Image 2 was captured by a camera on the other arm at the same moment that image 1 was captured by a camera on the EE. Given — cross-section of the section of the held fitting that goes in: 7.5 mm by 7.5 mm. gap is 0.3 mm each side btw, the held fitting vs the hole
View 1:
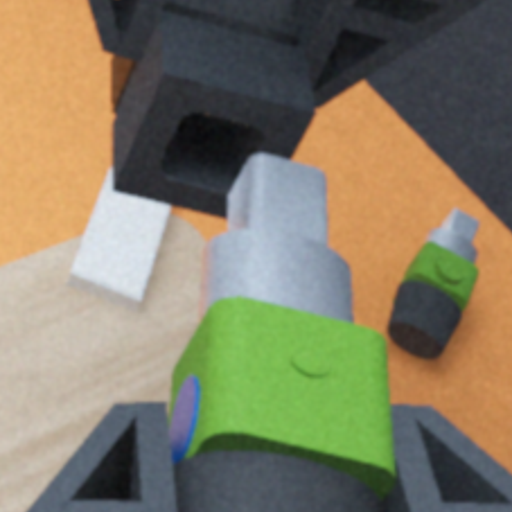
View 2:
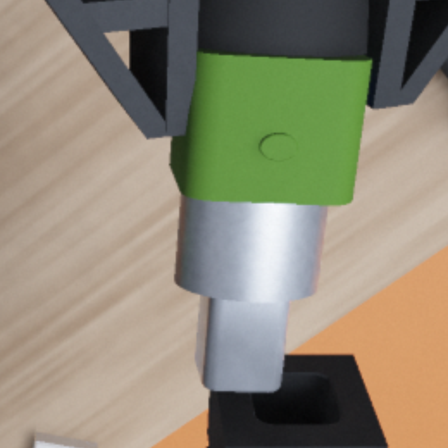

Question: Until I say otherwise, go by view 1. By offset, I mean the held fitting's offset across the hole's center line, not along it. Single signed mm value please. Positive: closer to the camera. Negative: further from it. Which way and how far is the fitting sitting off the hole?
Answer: -2.0

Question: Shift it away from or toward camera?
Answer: Toward

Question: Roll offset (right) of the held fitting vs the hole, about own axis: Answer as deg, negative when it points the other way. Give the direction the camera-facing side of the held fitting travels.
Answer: -2

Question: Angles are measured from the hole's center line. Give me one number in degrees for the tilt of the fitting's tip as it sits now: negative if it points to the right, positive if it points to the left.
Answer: -7°

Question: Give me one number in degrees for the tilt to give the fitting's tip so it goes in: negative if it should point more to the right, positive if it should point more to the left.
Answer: +7°

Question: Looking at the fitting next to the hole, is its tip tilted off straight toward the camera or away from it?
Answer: Its tip is tilted off toward the camera.

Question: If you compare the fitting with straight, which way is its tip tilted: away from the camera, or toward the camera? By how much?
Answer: Toward the camera, 7 degrees

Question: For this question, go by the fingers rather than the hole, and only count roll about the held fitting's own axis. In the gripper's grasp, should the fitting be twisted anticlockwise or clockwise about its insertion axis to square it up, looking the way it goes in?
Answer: Anticlockwise

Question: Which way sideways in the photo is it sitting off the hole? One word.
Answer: right

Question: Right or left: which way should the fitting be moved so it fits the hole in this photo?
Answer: left
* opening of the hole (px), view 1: (211, 153)
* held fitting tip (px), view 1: (277, 184)
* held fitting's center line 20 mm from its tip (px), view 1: (276, 369)
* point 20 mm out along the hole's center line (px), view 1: (227, 310)
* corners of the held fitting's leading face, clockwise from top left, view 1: (252, 149), (330, 169), (300, 219), (225, 199)
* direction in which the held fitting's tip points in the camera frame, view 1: [0.12, -0.70, 0.71]
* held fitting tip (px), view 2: (236, 374)
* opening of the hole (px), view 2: (293, 397)
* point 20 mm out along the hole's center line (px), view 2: (313, 212)
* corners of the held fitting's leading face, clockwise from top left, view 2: (192, 356), (267, 358), (282, 393), (202, 391)
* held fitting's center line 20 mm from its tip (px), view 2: (257, 171)
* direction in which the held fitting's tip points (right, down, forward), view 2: [-0.05, 0.94, 0.33]
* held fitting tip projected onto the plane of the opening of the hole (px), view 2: (234, 402)
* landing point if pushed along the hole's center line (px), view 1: (273, 162)
